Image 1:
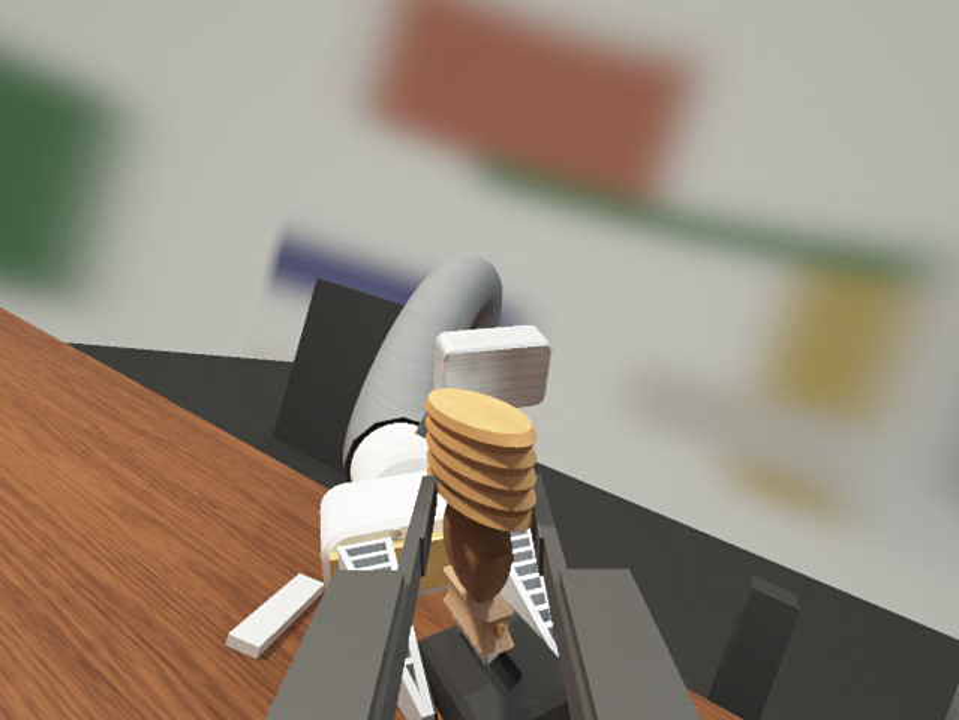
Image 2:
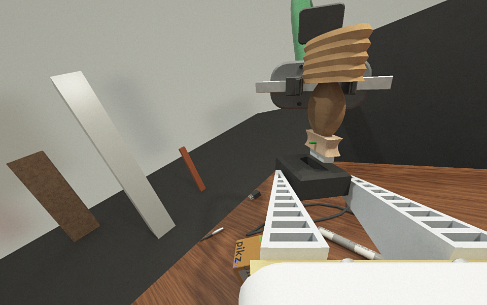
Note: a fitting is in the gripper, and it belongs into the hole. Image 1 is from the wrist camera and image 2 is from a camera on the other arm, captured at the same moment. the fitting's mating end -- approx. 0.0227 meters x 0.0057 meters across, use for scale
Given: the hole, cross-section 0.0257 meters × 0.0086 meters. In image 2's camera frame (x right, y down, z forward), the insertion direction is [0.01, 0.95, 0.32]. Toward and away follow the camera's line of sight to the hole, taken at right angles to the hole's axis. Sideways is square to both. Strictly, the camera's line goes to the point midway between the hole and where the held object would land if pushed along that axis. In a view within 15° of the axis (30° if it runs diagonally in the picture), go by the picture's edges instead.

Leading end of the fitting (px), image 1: [476, 638]
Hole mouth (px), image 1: [493, 657]
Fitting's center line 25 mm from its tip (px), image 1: [476, 563]
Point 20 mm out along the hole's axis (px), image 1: [492, 599]
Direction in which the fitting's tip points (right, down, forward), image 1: [0.01, 0.98, 0.19]
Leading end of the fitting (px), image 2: [319, 157]
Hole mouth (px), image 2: [311, 163]
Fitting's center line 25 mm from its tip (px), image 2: [323, 121]
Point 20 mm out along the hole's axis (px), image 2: [314, 135]
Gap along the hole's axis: 5.2 mm
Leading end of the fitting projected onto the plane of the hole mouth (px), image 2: [319, 164]
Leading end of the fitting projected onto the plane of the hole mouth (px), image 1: [477, 653]
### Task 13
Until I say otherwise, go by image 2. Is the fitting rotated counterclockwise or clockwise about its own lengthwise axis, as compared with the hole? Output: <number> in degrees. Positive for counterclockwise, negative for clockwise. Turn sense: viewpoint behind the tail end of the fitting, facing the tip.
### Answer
-1
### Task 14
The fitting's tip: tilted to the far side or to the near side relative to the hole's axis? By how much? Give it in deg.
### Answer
1° to the far side
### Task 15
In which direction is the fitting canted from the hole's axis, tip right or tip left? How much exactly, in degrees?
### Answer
1° right
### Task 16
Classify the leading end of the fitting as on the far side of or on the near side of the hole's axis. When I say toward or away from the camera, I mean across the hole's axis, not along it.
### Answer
Near side
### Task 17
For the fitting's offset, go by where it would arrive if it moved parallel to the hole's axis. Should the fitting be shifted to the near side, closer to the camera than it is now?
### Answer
No
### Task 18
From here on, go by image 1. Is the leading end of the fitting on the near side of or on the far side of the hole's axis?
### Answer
Far side
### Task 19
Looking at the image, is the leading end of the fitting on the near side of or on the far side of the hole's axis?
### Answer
Far side
